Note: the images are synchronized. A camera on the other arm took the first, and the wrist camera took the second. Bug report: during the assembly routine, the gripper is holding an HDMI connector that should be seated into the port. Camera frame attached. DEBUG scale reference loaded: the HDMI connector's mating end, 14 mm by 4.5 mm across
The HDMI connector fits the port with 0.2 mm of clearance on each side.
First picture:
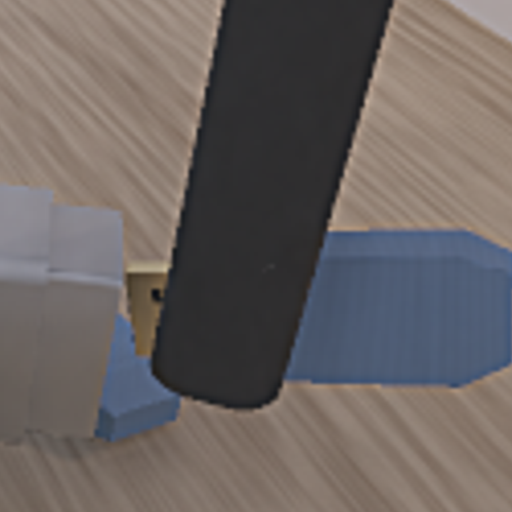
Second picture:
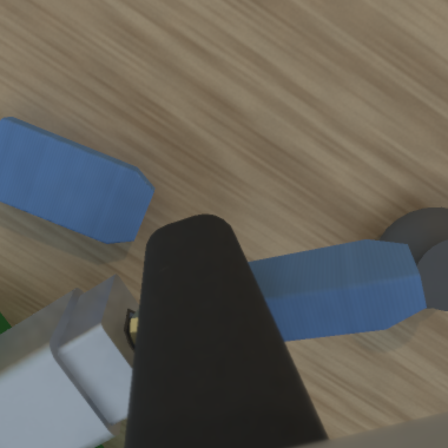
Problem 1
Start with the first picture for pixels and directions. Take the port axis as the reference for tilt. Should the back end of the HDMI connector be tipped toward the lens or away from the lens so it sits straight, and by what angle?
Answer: Away from the lens, 21°

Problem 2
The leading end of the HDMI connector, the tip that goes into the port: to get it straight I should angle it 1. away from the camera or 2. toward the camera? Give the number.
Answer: 2

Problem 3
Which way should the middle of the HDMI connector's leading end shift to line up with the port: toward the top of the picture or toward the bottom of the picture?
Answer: down

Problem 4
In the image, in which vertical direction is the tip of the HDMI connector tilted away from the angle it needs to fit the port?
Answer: Down

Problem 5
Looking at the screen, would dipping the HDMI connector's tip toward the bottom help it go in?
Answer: No

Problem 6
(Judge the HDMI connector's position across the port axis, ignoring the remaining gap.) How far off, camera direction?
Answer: 0.9 mm too far from the camera.

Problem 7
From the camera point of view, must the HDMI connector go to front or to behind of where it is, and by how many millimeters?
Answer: To front, 0.9 mm
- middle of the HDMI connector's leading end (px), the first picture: [133, 307]
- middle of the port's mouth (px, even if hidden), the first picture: [107, 325]
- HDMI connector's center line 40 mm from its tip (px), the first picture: [436, 308]
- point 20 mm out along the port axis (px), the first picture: [248, 341]
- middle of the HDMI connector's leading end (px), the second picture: [141, 317]
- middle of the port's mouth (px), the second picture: [134, 330]
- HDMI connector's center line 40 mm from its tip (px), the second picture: [355, 283]
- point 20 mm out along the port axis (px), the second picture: [218, 282]
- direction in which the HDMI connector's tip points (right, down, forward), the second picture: [-0.88, 0.20, 0.43]
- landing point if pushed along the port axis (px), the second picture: [127, 325]
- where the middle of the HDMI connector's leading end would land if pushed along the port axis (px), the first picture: [109, 304]
